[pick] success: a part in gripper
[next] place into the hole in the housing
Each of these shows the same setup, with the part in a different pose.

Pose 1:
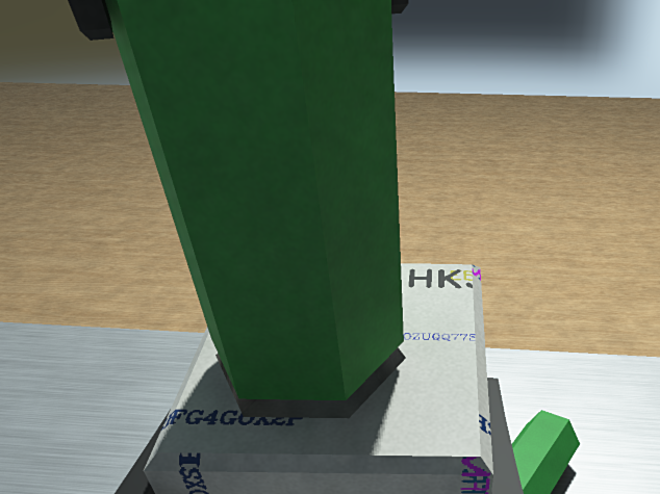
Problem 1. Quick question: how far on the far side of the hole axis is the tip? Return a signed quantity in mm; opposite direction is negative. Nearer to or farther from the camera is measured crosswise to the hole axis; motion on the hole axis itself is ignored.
0.1

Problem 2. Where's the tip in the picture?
(307,339)

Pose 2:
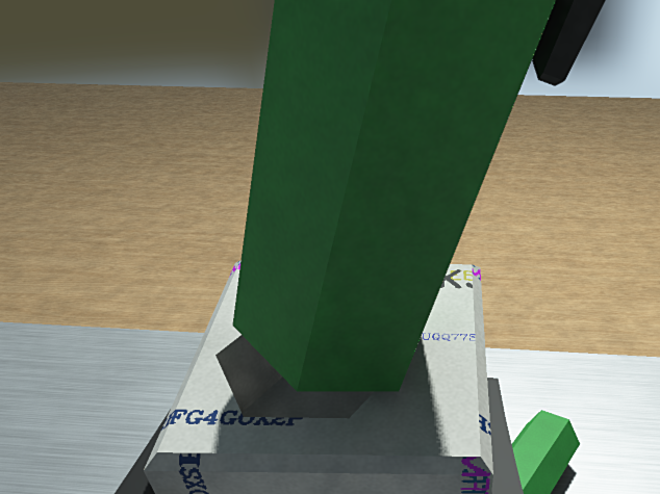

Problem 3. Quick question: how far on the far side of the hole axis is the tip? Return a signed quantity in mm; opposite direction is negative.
0.0

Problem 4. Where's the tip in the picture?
(333,329)

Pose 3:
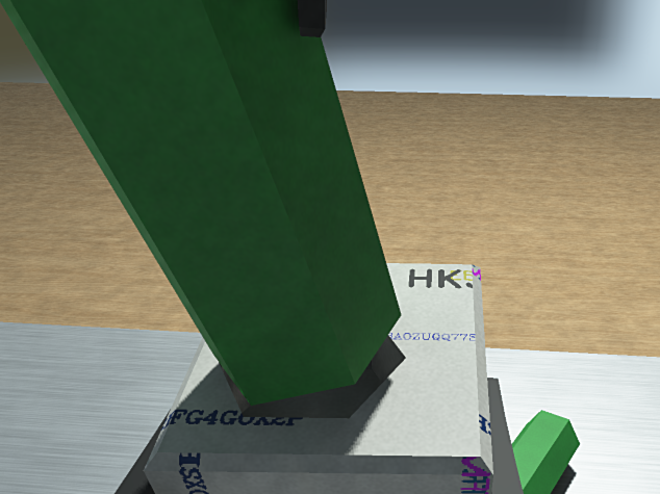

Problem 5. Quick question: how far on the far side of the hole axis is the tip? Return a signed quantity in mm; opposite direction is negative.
-0.1

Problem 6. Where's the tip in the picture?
(306,334)

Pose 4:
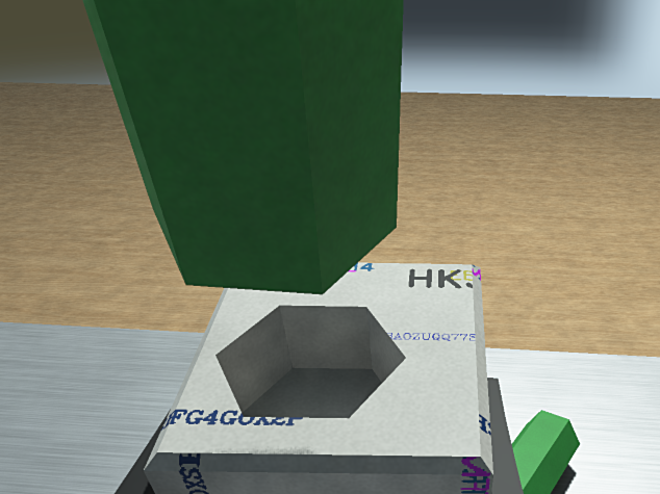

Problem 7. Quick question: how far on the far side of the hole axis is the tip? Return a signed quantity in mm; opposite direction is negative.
-4.7

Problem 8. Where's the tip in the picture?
(276,218)

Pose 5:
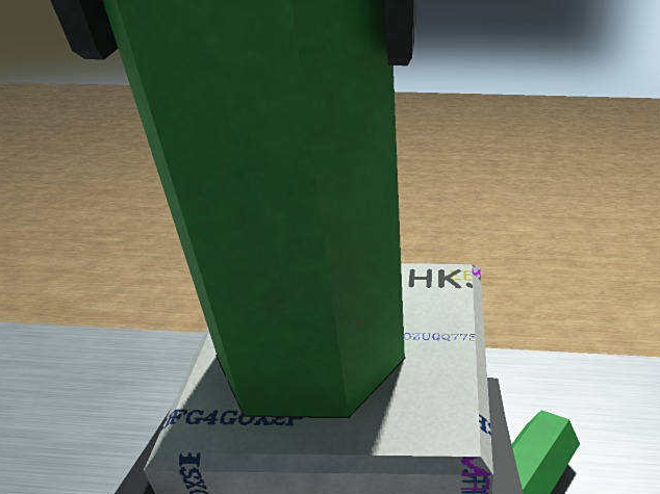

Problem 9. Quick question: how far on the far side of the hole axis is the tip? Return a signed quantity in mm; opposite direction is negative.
0.0

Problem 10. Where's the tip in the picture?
(310,355)

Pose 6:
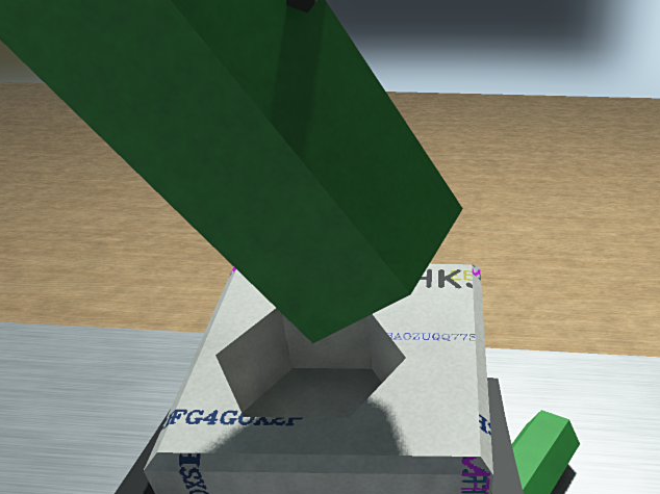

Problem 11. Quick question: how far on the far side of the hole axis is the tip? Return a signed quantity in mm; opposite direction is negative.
-3.4

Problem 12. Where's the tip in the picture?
(369,259)

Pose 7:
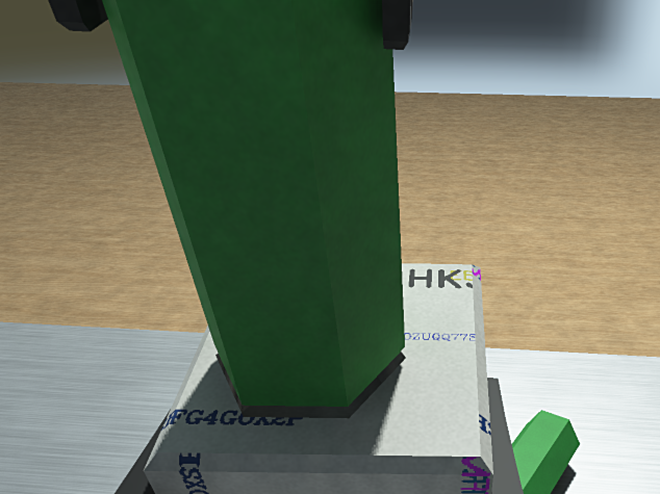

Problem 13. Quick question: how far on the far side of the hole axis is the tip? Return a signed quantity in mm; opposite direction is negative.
0.0

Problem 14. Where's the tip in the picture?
(309,345)

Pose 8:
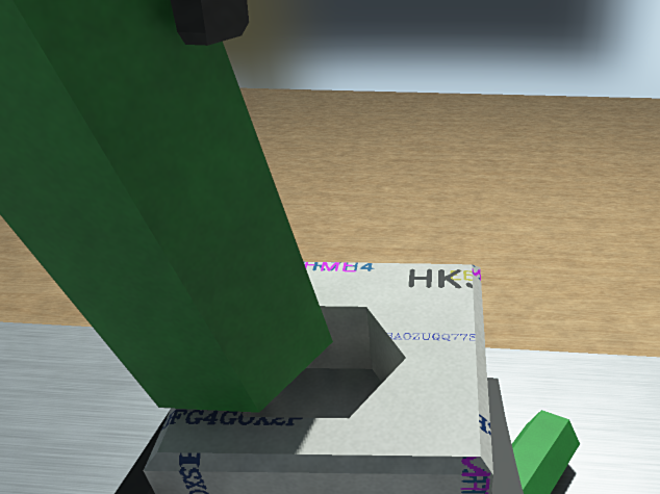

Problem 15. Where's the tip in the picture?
(237,338)
